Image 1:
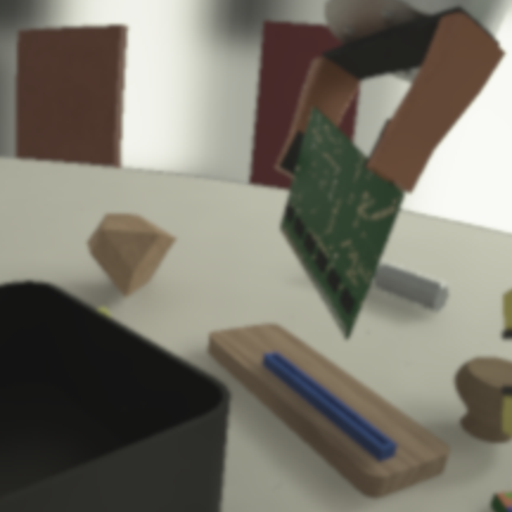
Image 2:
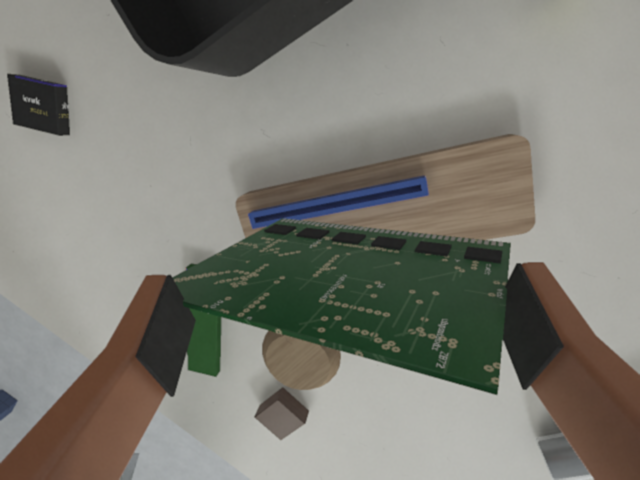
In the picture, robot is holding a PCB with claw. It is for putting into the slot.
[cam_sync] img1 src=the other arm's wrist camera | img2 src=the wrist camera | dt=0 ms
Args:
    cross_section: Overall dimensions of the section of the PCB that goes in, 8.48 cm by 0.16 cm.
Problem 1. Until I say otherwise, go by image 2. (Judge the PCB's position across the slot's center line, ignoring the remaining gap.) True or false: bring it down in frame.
True
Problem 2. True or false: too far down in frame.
False
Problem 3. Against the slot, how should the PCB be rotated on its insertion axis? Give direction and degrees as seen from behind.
Anticlockwise 11.1°
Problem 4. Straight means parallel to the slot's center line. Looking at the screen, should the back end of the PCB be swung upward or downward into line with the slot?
upward
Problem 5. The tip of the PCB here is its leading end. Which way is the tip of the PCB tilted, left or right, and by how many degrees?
Right, 16.6 degrees
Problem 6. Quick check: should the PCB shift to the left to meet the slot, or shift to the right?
It should shift to the left.
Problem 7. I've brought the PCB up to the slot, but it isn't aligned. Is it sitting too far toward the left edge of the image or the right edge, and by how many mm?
The right edge, 25 mm
